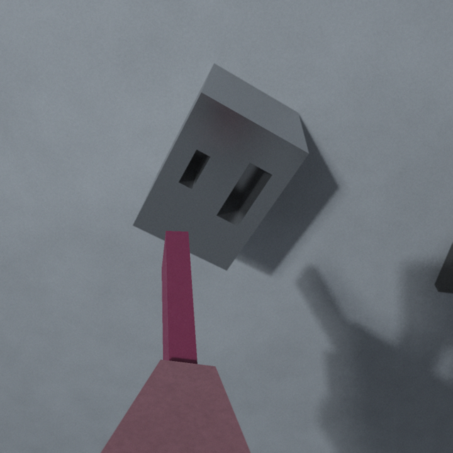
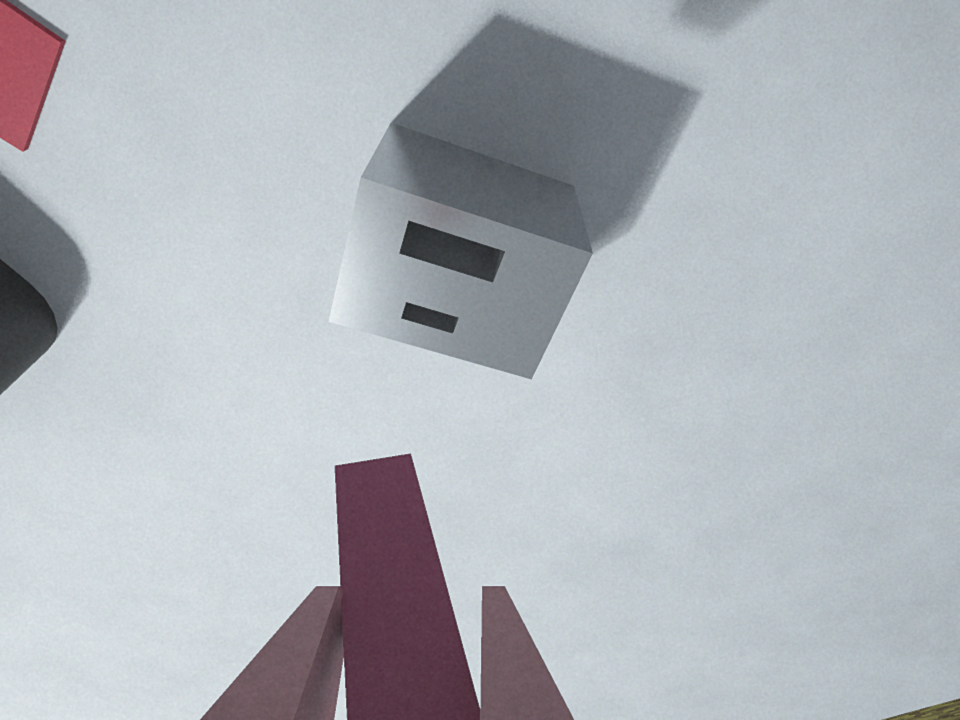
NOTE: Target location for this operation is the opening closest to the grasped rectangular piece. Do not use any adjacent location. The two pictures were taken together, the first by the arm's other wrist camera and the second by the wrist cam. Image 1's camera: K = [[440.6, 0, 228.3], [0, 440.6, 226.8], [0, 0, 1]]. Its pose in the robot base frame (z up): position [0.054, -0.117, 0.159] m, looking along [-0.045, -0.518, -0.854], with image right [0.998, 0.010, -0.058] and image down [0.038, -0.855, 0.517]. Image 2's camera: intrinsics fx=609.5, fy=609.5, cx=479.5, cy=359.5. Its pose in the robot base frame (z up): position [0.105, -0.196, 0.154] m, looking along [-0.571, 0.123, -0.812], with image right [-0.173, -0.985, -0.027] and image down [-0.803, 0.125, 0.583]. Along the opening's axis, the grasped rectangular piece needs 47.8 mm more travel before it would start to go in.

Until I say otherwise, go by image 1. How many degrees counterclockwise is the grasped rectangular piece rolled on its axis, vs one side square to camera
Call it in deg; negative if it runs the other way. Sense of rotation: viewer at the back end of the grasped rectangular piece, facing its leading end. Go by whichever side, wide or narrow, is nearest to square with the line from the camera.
-6
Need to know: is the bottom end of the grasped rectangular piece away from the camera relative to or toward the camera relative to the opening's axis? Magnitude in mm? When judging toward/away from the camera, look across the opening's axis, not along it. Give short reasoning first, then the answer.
Image 1: leading end at x=174, y=250, opening at x=194, y=169
Image 2: leading end at x=374, y=470, opening at x=429, y=318
Let g be the gap along the axis, d the offset away from image 1's camera, and s the offset to the right in image 1
s ≈ 1.0 mm
In image 1 it looks 16.3 mm out along the axis: 0.42 g + 0.91 d - 0.01 s = 16.3
In image 2 it looks 25.0 mm out along the axis: 0.54 g - 0.06 d - 0.84 s = 25.0
Solving: g = 47.4 mm, d = -4.0 mm
Answer: 4.0 mm toward
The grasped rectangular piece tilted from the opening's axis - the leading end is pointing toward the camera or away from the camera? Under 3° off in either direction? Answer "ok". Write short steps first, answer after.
If it were straight, the grasped rectangular piece would be seen about 36° from end-on
It's seen about 51° from end-on
Its back end leans 51 - 36 = 15° away from the camera, so its leading end points toward the camera
Answer: Toward
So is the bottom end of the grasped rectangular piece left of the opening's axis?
No
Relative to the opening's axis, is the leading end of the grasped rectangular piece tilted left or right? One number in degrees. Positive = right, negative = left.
-14
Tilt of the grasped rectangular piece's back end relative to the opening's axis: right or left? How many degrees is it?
14° right
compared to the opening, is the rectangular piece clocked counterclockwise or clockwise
counterclockwise
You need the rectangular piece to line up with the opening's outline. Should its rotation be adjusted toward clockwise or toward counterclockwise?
It should be adjusted toward clockwise.
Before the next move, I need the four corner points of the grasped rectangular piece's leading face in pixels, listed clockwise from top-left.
x=165, y=230, x=188, y=231, x=182, y=268, x=161, y=268
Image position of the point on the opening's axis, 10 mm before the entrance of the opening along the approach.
x=189, y=184
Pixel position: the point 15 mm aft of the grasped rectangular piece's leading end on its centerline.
x=177, y=317
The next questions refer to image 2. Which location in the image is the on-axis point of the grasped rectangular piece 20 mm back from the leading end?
x=388, y=555
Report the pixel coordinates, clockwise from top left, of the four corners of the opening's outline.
x=406, y=301, x=459, y=317, x=453, y=333, x=400, y=318
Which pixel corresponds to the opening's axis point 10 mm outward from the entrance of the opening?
x=425, y=343
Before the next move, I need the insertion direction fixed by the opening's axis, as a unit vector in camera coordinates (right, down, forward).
[0.03, -0.58, 0.81]
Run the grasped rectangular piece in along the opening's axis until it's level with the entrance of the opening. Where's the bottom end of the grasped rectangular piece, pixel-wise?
x=411, y=311
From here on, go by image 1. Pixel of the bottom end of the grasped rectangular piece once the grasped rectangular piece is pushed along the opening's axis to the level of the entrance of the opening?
x=201, y=158
